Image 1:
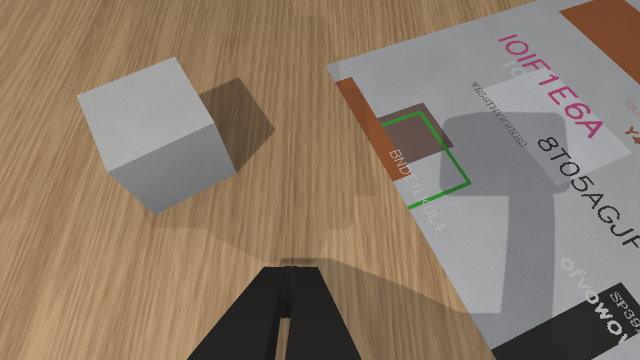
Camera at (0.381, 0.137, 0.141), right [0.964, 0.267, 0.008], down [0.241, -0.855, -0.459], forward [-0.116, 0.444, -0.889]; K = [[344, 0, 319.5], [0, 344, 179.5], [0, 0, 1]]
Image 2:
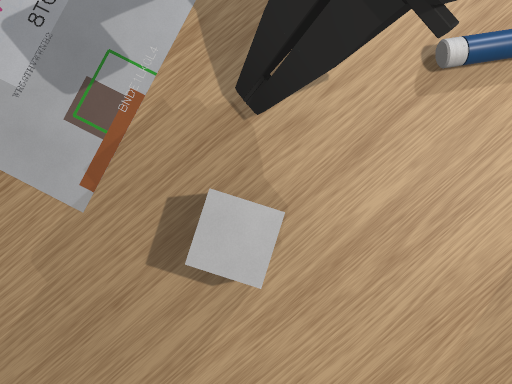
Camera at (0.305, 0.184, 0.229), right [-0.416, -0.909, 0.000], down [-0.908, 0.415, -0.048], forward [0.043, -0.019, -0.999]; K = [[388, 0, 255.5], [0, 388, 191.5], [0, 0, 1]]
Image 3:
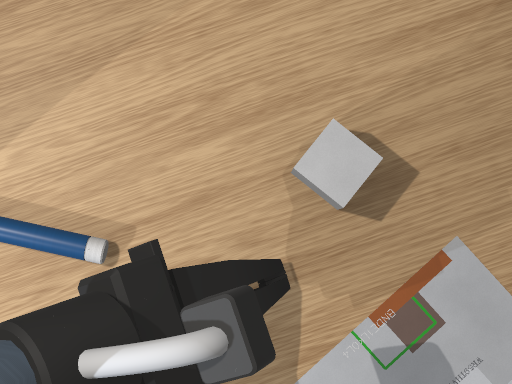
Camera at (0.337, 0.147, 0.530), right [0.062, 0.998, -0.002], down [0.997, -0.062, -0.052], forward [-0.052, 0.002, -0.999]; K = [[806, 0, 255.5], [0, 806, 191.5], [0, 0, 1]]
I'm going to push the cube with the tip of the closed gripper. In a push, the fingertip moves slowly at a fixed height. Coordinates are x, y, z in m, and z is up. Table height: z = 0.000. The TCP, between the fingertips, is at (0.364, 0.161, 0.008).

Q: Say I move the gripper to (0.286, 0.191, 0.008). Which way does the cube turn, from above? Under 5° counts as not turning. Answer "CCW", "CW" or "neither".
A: CW

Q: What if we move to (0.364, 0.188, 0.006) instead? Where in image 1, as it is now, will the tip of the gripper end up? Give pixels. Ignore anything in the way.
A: (310, 214)
